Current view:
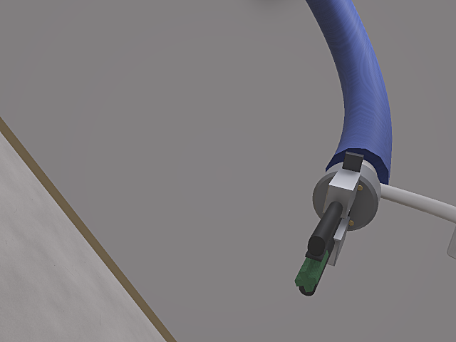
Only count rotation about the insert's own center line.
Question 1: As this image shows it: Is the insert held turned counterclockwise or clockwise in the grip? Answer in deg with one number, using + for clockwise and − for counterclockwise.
-29.7
